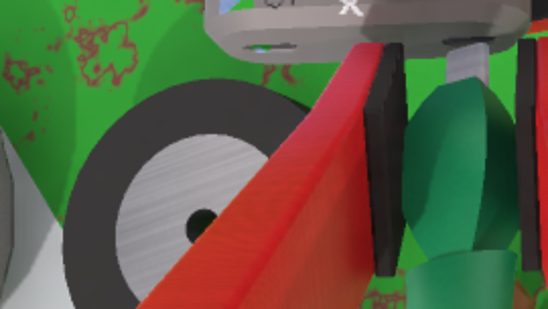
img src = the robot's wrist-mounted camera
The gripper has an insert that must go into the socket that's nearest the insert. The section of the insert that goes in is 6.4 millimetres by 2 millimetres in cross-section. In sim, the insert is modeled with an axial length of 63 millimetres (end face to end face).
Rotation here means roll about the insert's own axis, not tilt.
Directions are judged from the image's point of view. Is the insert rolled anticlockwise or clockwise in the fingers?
anticlockwise
